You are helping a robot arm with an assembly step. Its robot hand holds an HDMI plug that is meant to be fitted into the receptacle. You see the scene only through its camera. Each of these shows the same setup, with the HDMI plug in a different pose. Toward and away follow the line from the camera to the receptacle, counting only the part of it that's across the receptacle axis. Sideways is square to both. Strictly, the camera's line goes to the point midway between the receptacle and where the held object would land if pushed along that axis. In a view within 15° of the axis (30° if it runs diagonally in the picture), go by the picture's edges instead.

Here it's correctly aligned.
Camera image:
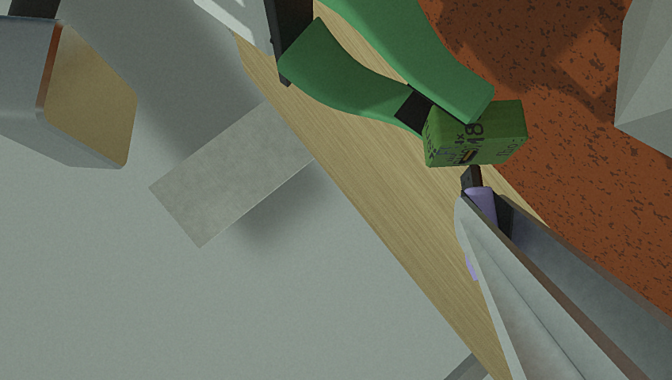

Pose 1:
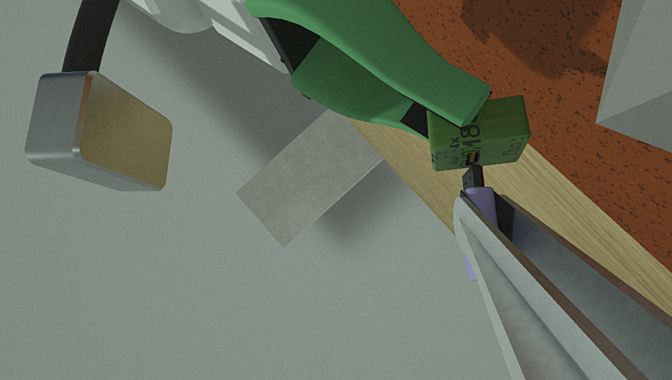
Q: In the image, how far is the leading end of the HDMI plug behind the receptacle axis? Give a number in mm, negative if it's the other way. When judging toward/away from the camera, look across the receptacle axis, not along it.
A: 5
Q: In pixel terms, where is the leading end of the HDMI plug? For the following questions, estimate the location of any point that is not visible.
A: [472, 170]
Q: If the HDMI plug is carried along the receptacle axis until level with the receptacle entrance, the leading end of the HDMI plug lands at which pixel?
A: [471, 163]
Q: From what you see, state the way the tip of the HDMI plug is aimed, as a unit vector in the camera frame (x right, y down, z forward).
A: [-0.02, -0.96, 0.27]
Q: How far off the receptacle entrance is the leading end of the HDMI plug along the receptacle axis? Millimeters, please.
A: 3 mm

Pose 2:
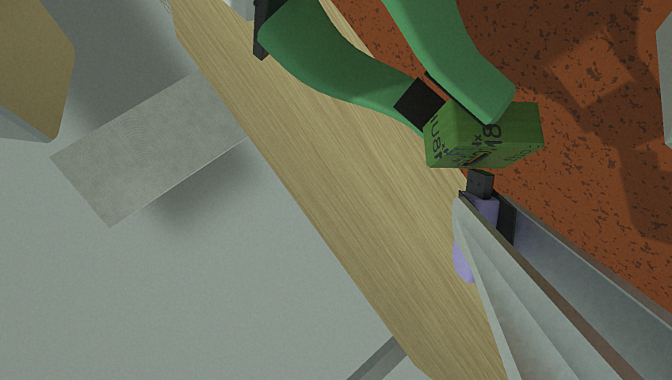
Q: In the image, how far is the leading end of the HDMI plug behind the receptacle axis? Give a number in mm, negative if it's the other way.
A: 5
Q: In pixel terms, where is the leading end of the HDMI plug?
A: [482, 171]
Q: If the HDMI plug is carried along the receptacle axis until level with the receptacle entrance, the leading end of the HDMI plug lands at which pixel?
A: [481, 162]
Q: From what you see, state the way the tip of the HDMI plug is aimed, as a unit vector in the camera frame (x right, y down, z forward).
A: [0.06, -0.97, -0.22]
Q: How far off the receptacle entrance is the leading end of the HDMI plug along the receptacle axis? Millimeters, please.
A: 3 mm

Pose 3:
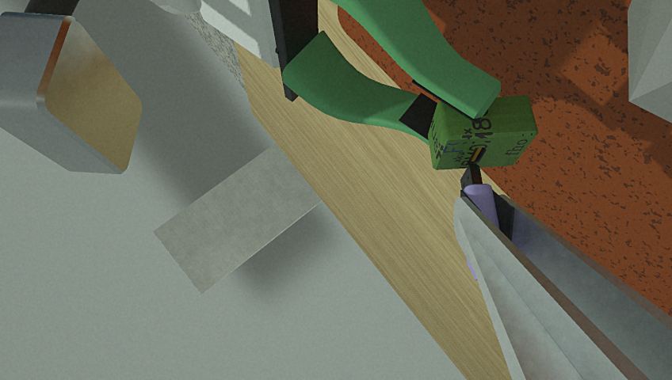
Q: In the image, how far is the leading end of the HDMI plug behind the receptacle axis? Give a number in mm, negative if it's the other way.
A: 6
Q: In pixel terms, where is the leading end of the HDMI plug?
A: [470, 171]
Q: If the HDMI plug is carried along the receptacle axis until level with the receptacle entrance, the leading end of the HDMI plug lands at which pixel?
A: [468, 164]
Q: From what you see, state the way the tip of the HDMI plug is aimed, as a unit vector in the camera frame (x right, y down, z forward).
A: [-0.03, -0.92, 0.40]
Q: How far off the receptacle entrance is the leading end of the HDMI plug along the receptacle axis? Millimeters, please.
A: 3 mm

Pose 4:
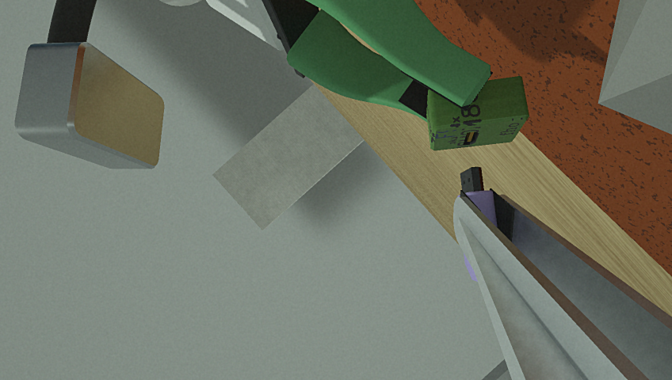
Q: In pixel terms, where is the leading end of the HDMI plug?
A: [471, 169]
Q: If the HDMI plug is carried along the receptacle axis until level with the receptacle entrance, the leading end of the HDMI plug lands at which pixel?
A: [466, 139]
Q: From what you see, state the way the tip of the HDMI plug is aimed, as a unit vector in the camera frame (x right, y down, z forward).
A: [-0.09, -0.99, 0.11]
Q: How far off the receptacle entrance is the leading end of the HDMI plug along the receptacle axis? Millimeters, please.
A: 12 mm

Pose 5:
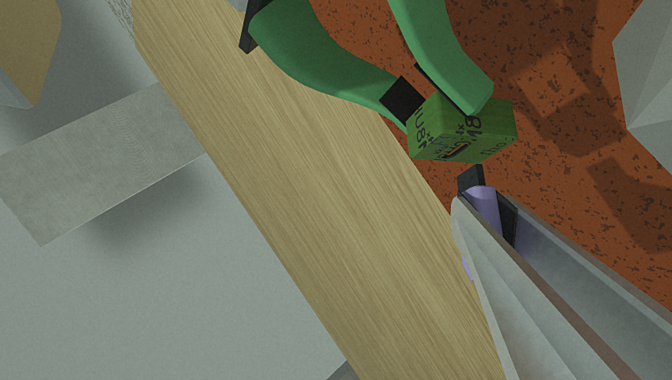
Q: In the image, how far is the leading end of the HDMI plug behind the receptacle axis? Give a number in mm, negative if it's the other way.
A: 5
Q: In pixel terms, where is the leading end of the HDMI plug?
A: [470, 170]
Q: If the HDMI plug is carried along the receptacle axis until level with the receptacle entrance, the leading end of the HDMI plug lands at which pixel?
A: [468, 154]
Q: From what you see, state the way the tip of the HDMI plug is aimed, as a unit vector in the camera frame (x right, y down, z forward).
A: [-0.03, -0.95, 0.32]
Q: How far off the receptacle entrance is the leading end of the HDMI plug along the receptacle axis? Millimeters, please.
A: 7 mm

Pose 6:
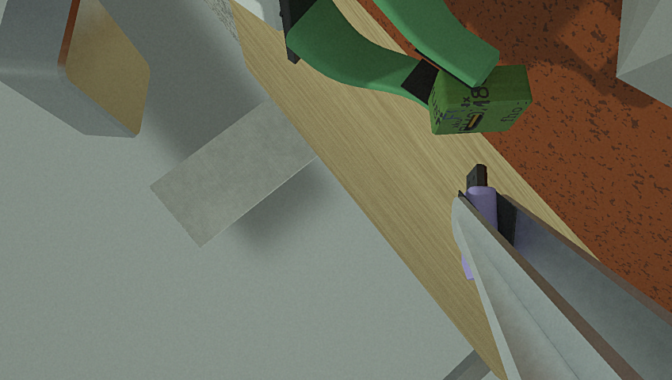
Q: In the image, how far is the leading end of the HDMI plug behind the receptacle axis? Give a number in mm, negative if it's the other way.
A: -1
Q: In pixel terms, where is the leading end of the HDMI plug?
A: [476, 170]
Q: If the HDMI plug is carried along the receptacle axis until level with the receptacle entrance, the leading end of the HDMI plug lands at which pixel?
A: [469, 122]
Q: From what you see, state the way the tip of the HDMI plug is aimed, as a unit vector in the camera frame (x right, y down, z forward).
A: [0.07, -0.96, 0.28]
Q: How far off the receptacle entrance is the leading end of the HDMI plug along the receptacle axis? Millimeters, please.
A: 20 mm
